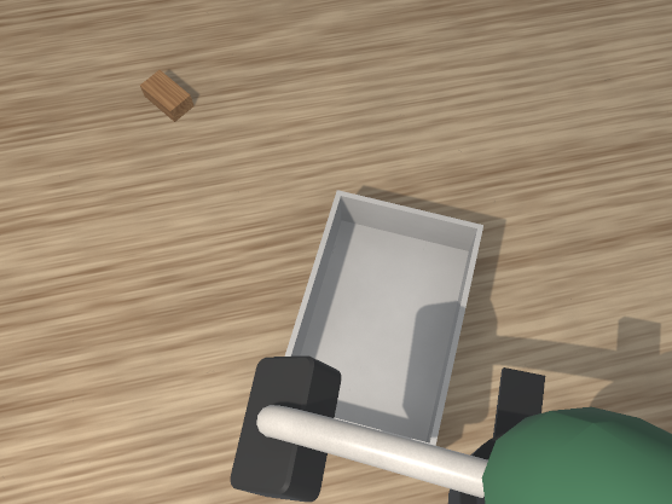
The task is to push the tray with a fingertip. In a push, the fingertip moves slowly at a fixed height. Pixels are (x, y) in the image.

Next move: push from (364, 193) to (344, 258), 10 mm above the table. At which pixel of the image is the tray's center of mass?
(380, 323)

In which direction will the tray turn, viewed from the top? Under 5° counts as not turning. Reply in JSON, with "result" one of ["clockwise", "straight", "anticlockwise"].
{"result": "anticlockwise"}
